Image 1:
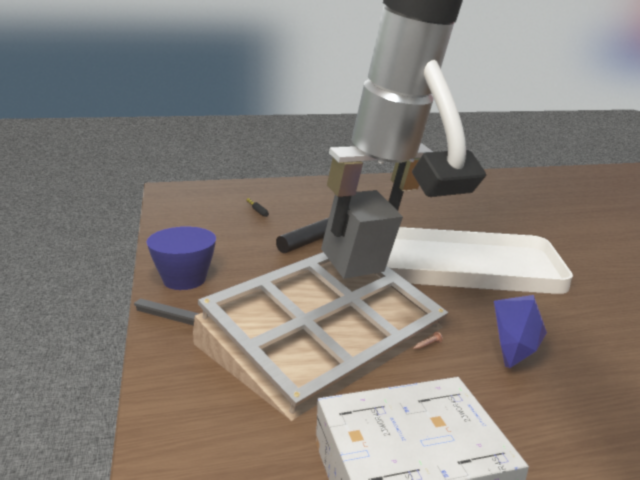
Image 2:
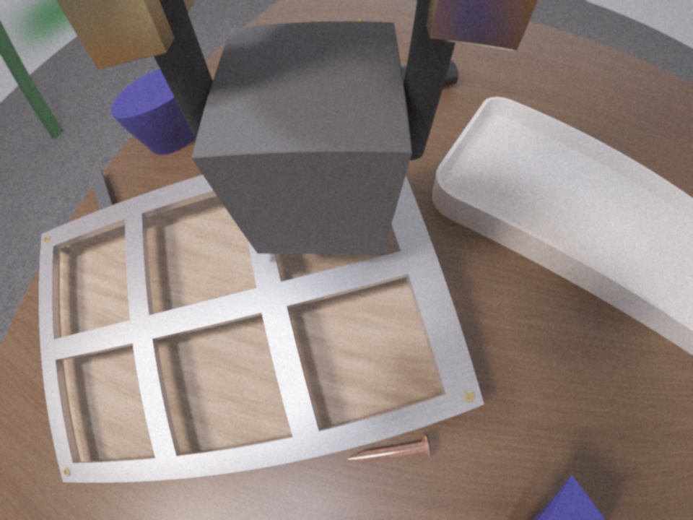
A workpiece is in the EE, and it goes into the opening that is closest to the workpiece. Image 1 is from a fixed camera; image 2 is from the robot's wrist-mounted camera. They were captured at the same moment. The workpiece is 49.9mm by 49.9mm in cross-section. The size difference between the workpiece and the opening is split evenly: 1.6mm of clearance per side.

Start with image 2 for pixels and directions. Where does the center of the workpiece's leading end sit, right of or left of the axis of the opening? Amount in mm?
1.6 mm left
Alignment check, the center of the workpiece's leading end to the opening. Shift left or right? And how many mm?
1.6 mm right
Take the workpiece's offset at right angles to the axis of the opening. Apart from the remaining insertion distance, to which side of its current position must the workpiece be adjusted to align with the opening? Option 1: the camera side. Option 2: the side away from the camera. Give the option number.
1
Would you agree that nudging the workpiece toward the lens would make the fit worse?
No
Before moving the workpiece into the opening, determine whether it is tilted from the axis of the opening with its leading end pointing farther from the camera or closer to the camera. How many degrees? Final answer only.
0°
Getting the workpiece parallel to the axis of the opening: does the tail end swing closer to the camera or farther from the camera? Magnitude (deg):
0°
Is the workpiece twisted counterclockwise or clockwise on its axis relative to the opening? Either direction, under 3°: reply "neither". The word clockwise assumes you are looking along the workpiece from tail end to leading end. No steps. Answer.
clockwise
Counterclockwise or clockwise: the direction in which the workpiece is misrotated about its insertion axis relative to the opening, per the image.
clockwise
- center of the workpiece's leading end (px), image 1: [352, 260]
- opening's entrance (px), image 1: [351, 269]
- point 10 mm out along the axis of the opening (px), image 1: [353, 262]
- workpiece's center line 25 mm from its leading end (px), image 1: [358, 241]
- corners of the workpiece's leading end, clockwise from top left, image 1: [321, 249], [360, 243], [384, 271], [343, 279]
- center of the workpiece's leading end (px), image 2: [321, 197]
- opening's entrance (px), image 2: [326, 211]
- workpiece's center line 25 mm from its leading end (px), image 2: [316, 165]
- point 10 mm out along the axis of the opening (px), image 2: [325, 201]
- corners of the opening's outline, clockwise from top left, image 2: [259, 177], [365, 152], [400, 251], [280, 282]
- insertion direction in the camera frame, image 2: [-0.01, 0.31, 0.95]
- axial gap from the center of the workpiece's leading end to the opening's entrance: 11.8 mm
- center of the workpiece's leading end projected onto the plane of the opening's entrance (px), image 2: [322, 210]
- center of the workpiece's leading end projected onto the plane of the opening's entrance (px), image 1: [349, 269]
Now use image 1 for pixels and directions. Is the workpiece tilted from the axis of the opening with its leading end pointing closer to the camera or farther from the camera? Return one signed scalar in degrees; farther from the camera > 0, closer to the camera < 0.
1
